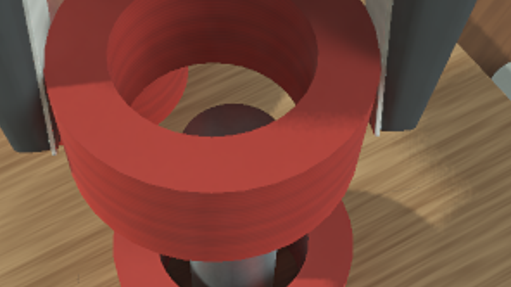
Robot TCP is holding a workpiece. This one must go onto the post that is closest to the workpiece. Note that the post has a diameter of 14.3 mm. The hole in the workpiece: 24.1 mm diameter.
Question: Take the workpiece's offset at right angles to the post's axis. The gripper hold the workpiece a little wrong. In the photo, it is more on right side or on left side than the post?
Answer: Left side
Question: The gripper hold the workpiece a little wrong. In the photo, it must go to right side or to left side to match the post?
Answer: Right side
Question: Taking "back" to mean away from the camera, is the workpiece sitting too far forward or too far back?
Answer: too far back
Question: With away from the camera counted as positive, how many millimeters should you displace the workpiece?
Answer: -1 mm
